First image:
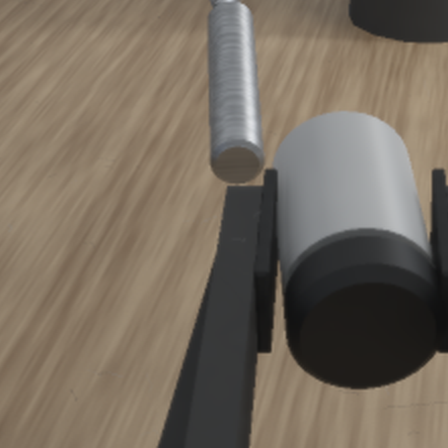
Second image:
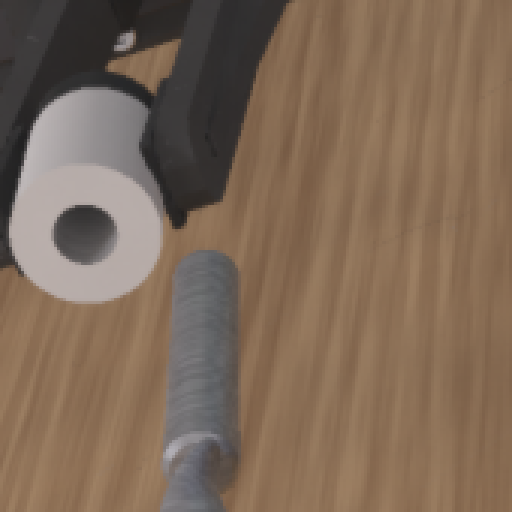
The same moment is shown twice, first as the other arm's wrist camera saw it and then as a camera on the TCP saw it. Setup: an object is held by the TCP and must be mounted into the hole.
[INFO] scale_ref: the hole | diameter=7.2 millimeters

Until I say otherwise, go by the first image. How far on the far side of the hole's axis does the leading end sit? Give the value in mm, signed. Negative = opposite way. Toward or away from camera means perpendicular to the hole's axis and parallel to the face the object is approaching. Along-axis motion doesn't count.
4.3
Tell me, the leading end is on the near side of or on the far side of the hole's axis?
Far side
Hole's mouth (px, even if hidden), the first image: (340, 170)
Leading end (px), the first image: (237, 164)
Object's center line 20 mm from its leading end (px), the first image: (233, 85)
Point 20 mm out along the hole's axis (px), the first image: (327, 86)
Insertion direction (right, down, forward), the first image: [0.10, 0.49, -0.86]
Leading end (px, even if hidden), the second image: (206, 276)
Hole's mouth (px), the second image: (85, 234)
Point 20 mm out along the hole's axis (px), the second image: (72, 315)
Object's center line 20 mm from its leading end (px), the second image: (203, 364)
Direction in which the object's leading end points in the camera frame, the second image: [0.02, -0.49, 0.87]
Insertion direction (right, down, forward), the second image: [0.02, -0.49, 0.87]
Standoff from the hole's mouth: 10.0 mm
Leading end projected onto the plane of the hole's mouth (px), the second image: (208, 237)
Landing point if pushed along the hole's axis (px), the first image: (239, 210)
